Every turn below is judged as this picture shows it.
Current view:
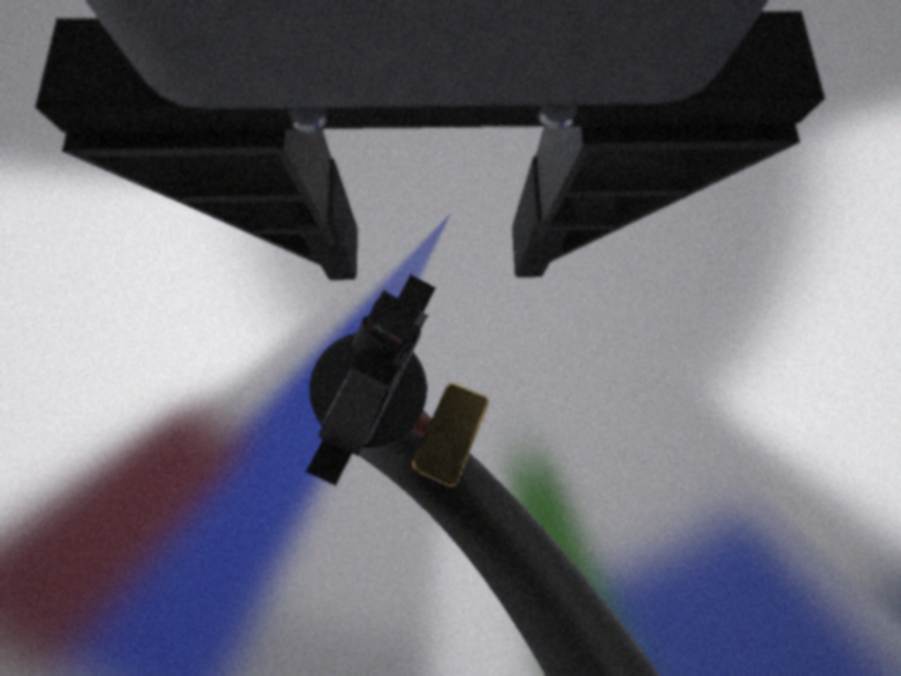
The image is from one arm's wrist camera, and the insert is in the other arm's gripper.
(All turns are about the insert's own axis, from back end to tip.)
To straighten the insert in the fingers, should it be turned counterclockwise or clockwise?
counterclockwise
